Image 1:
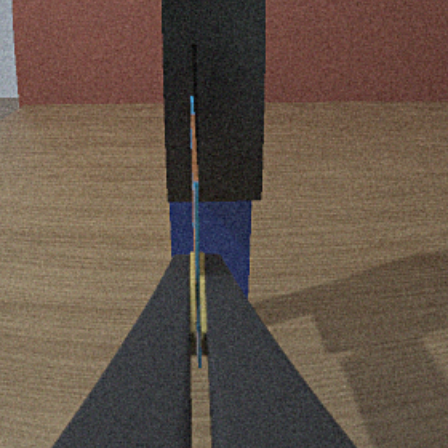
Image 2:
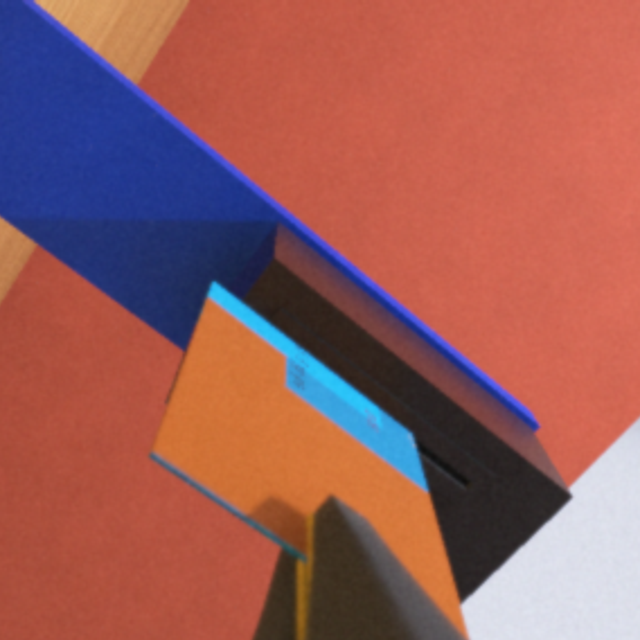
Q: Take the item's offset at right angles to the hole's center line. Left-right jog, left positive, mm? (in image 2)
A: -11.7 mm

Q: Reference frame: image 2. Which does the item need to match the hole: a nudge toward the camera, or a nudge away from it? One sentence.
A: It needs a nudge away from the camera.

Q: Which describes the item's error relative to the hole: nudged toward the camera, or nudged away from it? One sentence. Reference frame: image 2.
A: It's nudged toward the camera.
